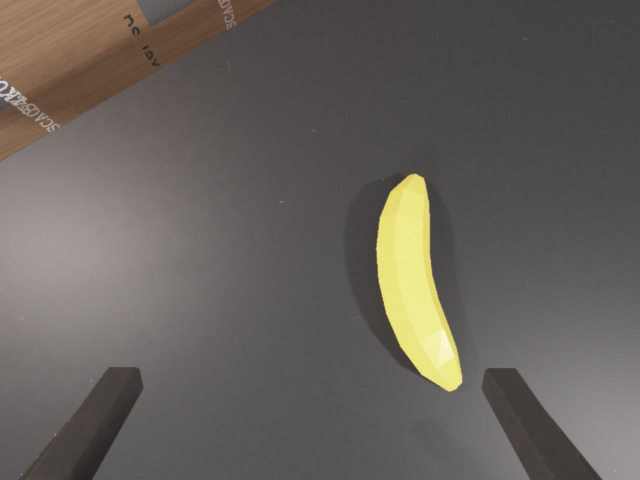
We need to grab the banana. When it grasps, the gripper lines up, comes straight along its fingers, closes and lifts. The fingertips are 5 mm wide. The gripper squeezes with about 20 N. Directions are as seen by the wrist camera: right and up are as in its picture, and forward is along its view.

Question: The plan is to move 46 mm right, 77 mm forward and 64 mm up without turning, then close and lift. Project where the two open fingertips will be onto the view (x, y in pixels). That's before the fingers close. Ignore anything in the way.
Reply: [319, 177] and [511, 179]

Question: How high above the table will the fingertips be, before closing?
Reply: 46 mm

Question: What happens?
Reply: The fingers miss it, and close on air.
